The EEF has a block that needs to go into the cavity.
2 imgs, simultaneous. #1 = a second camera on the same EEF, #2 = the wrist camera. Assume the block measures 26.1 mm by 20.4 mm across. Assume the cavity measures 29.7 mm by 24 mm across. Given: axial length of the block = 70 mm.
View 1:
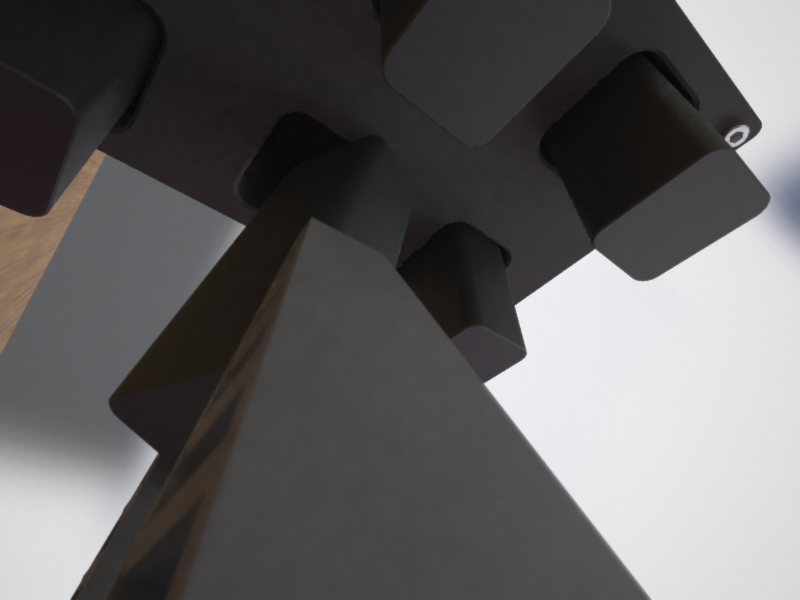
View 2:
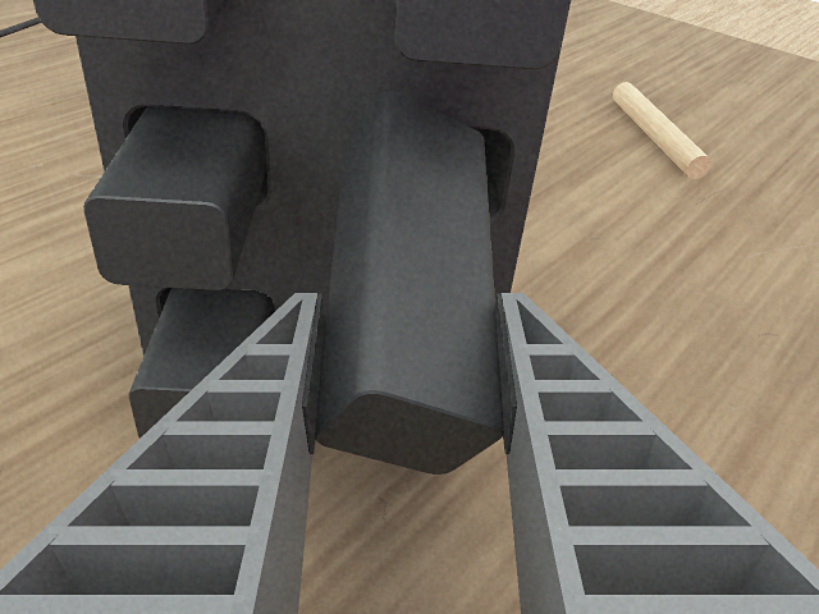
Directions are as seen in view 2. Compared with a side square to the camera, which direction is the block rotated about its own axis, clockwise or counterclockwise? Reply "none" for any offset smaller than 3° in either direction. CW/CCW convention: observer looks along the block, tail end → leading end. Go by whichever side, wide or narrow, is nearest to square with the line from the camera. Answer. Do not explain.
clockwise

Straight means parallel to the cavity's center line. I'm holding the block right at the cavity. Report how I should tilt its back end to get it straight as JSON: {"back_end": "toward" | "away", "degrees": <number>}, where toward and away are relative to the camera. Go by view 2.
{"back_end": "toward", "degrees": 13.6}

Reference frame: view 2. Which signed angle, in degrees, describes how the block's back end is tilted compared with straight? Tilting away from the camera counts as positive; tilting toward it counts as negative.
+13.6°

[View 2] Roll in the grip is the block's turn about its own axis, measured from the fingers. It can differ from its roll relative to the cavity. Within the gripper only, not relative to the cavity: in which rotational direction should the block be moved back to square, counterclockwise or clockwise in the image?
Counterclockwise

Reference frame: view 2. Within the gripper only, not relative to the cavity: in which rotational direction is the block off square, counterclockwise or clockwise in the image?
Clockwise

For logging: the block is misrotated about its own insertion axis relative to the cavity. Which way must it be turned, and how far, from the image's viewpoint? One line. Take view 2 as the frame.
counterclockwise 25.7 degrees

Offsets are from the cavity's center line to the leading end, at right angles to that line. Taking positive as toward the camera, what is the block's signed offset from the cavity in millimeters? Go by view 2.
+10.3 mm

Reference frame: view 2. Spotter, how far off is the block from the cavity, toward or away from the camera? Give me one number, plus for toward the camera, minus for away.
+10.3 mm
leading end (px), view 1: [351, 189]
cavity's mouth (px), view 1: [302, 181]
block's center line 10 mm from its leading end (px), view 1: [341, 208]
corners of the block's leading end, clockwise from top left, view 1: [284, 169], [381, 128], [418, 208], [326, 239]
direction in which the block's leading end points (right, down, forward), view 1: [0.15, -0.62, 0.77]
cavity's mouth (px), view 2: [441, 176]
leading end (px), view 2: [413, 143]
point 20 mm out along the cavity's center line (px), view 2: [445, 224]
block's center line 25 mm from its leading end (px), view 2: [412, 228]
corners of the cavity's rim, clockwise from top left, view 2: [379, 123], [514, 132], [498, 225], [374, 217]
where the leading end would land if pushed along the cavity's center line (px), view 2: [413, 137]
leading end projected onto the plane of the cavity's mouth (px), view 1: [351, 181]
